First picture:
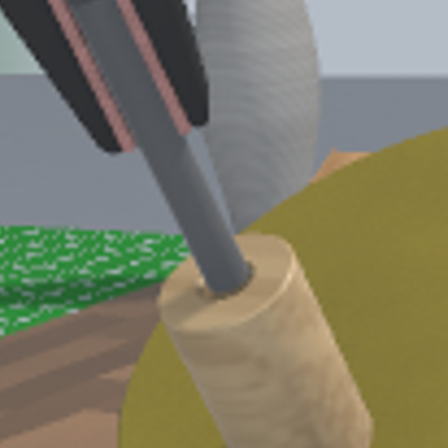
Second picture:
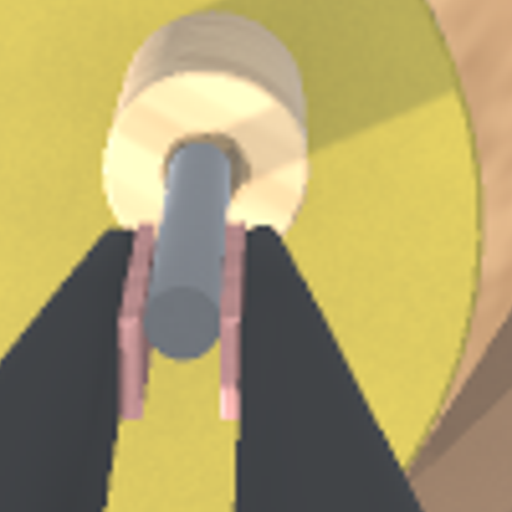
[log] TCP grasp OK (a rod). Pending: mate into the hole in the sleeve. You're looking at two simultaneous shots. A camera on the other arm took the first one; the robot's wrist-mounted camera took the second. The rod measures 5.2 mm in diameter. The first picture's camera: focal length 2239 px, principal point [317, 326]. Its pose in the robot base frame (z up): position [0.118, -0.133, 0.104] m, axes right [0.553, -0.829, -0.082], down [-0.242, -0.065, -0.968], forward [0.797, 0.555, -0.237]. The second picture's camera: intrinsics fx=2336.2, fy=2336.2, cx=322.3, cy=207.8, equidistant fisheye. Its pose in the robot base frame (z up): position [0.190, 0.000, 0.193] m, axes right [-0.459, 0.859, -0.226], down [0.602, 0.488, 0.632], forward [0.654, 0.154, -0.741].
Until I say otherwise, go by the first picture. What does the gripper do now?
It's lined up and straight, so push it straight in.
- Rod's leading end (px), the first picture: [228, 277]
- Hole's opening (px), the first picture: [224, 279]
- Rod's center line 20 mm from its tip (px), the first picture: [163, 143]
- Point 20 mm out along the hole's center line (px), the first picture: [159, 146]
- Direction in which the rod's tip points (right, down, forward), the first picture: [0.34, 0.73, 0.59]
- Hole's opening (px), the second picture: [206, 172]
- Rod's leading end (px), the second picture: [200, 172]
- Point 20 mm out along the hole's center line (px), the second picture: [199, 238]
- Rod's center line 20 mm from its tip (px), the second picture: [192, 238]
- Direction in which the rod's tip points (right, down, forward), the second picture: [-0.02, -0.26, 0.96]
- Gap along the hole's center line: 0.2 mm
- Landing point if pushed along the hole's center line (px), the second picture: [200, 172]
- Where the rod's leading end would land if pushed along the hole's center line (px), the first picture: [228, 278]
